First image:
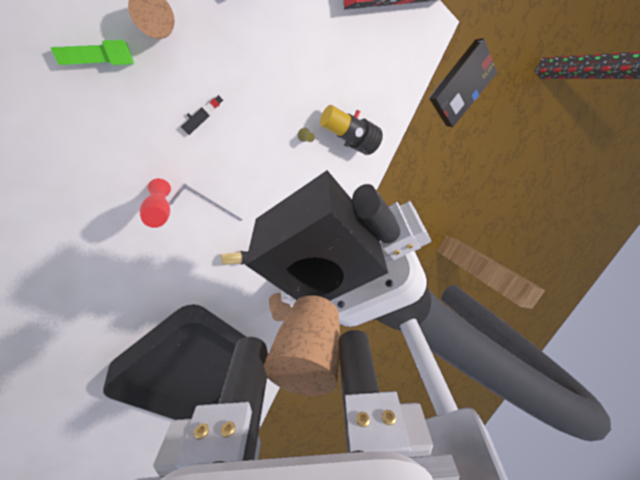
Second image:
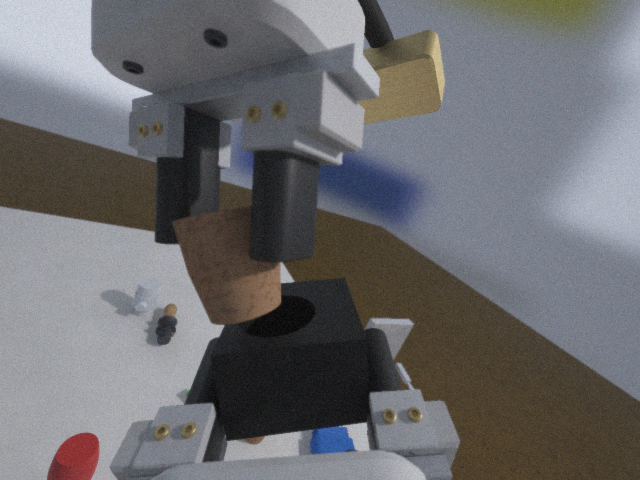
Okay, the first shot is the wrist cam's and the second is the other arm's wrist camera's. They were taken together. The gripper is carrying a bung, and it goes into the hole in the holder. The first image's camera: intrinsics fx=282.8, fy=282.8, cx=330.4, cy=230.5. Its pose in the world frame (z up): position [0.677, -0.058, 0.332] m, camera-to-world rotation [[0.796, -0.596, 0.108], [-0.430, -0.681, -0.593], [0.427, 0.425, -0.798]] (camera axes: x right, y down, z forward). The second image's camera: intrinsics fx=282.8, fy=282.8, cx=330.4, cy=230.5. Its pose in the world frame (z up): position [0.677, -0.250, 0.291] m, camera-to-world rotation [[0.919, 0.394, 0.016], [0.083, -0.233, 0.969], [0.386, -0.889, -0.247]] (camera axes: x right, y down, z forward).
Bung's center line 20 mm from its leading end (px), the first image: (306, 348)
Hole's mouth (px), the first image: (314, 278)

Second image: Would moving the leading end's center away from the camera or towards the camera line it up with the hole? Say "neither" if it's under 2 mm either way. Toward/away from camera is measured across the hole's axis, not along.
Away

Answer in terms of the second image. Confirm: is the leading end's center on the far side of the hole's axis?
No

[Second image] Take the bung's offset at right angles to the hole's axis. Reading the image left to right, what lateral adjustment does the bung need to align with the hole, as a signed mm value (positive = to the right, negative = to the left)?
+10.3 mm

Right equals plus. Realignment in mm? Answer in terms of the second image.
10.3 mm
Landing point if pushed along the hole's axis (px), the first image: (315, 295)

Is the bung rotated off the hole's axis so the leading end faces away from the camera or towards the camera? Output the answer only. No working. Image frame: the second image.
Towards

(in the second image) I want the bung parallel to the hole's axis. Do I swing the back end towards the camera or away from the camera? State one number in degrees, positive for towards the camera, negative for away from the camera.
+12
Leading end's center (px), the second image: (246, 309)
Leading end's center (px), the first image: (315, 311)

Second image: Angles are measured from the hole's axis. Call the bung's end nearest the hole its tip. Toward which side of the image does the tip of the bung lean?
Right

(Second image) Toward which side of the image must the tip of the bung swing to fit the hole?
Left
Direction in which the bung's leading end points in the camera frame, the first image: [0.16, -0.59, 0.79]
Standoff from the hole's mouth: 9.6 mm
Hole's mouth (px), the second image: (277, 313)
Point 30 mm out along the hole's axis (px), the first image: (314, 334)
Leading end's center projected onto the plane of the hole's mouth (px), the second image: (250, 334)
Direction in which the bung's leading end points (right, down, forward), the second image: [0.19, 0.98, 0.08]
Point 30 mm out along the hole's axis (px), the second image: (269, 239)
